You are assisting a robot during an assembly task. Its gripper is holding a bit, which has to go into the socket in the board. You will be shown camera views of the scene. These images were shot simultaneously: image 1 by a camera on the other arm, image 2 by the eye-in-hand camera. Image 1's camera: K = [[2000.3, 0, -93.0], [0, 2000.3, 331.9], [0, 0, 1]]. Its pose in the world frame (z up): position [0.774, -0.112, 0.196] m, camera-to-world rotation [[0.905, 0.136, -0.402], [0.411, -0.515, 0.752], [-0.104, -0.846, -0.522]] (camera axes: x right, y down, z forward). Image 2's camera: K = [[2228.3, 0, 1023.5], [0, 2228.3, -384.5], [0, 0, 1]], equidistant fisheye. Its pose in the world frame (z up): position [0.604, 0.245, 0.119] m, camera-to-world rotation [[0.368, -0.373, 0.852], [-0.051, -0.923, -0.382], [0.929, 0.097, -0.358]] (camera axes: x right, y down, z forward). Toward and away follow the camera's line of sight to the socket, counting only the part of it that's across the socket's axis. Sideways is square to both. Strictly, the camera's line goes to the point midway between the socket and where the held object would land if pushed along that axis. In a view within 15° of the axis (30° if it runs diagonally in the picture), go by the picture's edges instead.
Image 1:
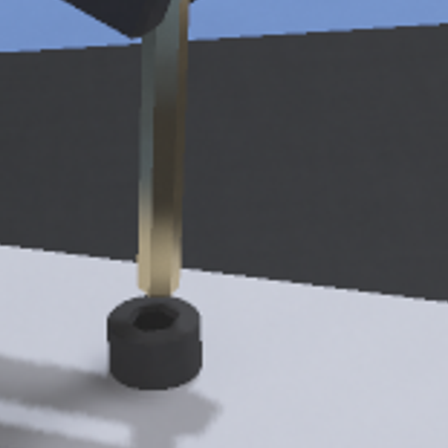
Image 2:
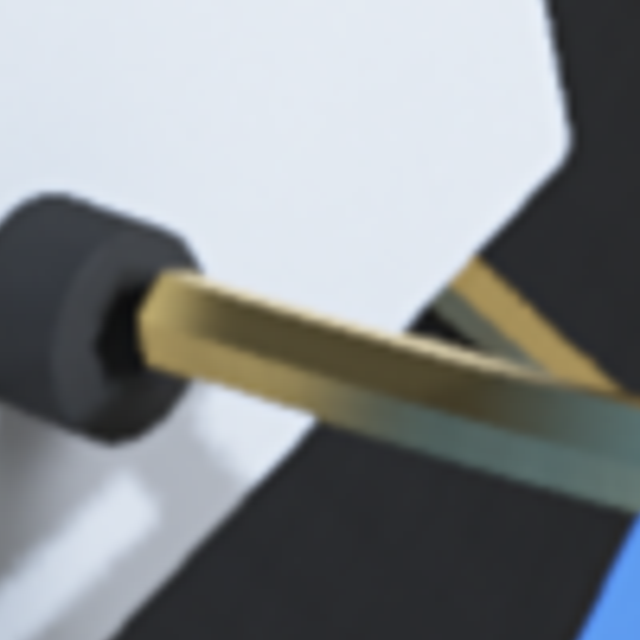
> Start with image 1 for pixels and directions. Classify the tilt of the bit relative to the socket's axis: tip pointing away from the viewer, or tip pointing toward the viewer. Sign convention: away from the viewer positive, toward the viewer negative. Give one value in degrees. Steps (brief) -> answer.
Tip at (158, 288)
30 mm back along its center line: (162, 129)
If it were straight, that would be at (151, 124)
The difference has a component of 5.4 px toward the viewer
At about 2.84 px/mm, that's 5.4 / 2.84 = 1.9 mm
Its tail end leans asin(1.9 / 30) = 4° that way, so its tip points away from the viewer
Final answer: 4
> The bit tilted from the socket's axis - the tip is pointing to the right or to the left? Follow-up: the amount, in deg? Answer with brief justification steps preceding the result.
Tip at (158, 288)
30 mm back along its center line: (162, 129)
If it were straight, that would be at (151, 124)
The difference has a component of 11.4 px to the right
At about 6.44 px/mm, that's 11.4 / 6.44 = 1.8 mm
Its tail end leans asin(1.8 / 30) = 3° that way, so its tip points to the left
Final answer: Left, 3°
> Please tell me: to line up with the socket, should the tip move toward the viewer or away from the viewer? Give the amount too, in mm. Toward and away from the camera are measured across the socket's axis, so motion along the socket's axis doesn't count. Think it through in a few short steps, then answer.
Image 1: tip at (158, 288), socket at (153, 317)
Image 2: tip at (165, 316), socket at (137, 338)
Let g be the gap along the axis, d the offset away from image 1's camera, and s the offset to the right in image 1
s ≈ 1.0 mm
In image 1 it looks 4.8 mm out along the axis: 0.85 g + 0.53 d = 4.8
In image 2 it looks 1.3 mm out along the axis: 0.77 g - 0.6 d + 0.21 s = 1.3
Solving: g = 3.8 mm, d = 3.0 mm
Final answer: Toward, 3.0 mm
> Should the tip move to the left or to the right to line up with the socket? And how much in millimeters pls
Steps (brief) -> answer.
Tip at (158, 288), socket at (153, 317)
Gap along the axis ≈ 3.8 mm
Pushed straight in, it lands at (159, 307)
Its miss has a component of 6.4 px to the right
Scale that way ≈ 6.1 px/mm
Offset = 6.4 / 6.1 = 1.0 mm
Final answer: Left, 1.0 mm
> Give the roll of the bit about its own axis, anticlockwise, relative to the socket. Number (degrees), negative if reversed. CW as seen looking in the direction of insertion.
-7
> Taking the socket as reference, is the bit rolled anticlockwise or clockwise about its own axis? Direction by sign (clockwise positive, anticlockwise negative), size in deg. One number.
7
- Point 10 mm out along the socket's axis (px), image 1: (150, 265)
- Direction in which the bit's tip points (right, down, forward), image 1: [0.05, 0.81, 0.58]
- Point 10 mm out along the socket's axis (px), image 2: (251, 380)
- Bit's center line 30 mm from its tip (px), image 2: (576, 437)
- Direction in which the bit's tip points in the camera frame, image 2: [-0.96, -0.10, 0.28]
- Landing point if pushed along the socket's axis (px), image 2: (124, 300)
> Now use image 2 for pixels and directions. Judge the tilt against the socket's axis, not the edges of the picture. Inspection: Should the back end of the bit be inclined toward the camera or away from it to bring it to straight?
The back end should be inclined 5° toward the camera.
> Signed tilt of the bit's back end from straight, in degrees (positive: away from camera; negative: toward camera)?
+5°
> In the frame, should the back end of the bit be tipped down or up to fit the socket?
down
